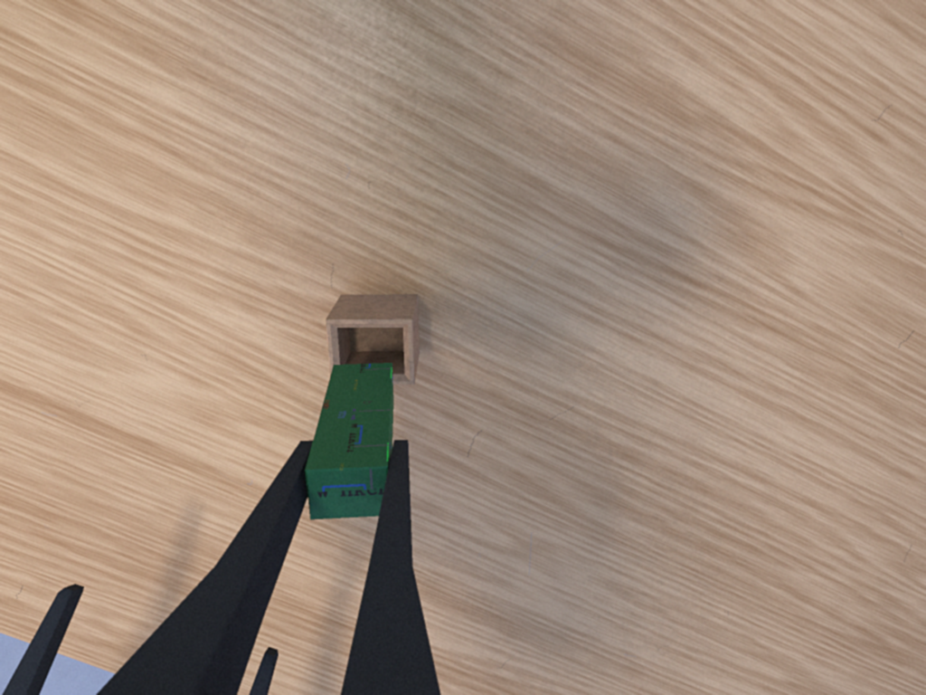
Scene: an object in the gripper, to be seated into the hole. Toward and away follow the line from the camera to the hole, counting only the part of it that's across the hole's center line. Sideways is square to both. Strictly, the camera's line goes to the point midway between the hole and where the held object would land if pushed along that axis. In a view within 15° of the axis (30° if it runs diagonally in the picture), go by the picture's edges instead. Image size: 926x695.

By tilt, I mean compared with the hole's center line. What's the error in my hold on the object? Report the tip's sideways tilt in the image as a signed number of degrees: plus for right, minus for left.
-4.1°

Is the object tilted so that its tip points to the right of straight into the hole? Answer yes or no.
no

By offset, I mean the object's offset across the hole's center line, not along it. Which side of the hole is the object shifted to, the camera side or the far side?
The far side, 3.0 mm.

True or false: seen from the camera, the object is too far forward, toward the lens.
False

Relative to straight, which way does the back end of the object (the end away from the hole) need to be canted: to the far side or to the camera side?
Far side

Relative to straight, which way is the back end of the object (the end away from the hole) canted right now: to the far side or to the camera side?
Camera side

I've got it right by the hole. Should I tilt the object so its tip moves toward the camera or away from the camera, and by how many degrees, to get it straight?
Tip toward the camera, 1.8°

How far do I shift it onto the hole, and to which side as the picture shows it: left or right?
1.1 mm to the left

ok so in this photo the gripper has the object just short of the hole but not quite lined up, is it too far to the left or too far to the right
too far to the right

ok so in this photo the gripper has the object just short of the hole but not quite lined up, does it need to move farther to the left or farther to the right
farther to the left
